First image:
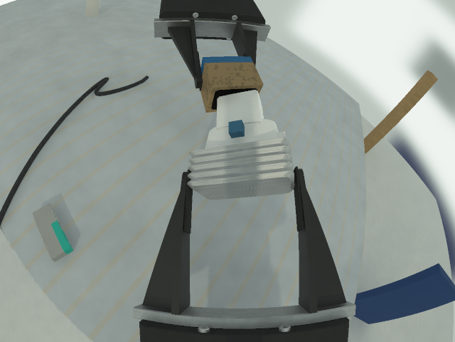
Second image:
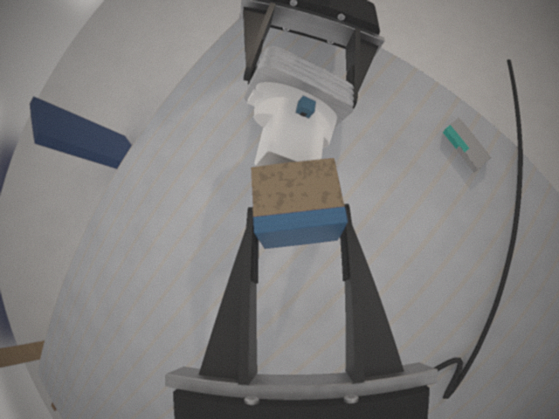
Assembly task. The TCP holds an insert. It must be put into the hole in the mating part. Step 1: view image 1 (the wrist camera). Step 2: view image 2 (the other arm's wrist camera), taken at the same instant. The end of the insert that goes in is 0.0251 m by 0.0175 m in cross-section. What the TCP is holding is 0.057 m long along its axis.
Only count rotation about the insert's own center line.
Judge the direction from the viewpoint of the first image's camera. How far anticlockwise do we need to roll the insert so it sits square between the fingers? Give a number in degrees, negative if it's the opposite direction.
-13
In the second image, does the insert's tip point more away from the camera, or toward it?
Toward
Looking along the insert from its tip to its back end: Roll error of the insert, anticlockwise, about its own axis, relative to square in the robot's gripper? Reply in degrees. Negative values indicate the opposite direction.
-13
